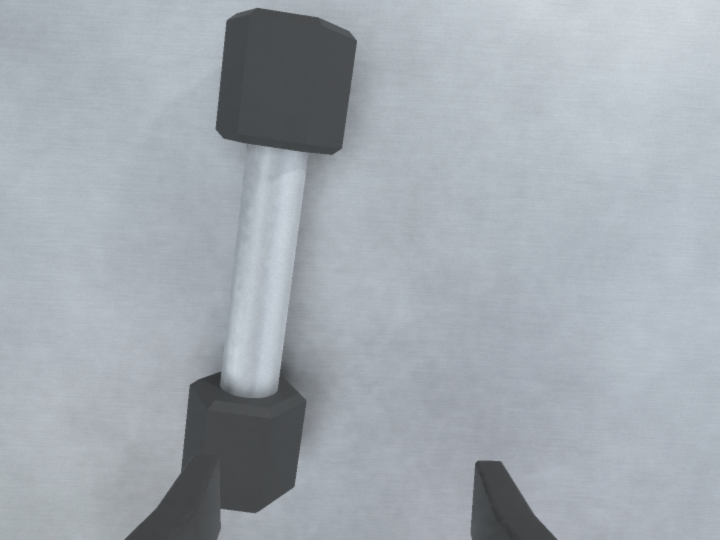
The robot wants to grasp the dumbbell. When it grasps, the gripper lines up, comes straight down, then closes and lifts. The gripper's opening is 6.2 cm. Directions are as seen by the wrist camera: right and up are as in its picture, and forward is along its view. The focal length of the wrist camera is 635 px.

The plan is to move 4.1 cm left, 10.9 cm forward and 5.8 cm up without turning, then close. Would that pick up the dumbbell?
Yes

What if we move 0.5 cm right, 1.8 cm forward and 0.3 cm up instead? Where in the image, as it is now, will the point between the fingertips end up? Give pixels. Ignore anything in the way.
(366, 462)

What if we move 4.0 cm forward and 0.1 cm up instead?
(349, 447)
